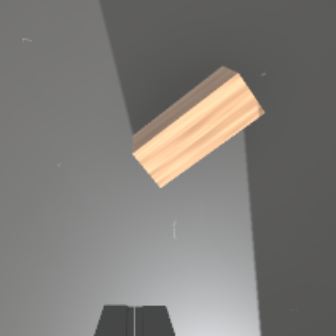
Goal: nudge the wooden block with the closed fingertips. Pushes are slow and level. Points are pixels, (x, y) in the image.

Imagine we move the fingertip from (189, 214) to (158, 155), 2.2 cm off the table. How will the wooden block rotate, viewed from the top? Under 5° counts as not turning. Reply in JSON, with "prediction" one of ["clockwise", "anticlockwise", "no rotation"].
{"prediction": "clockwise"}
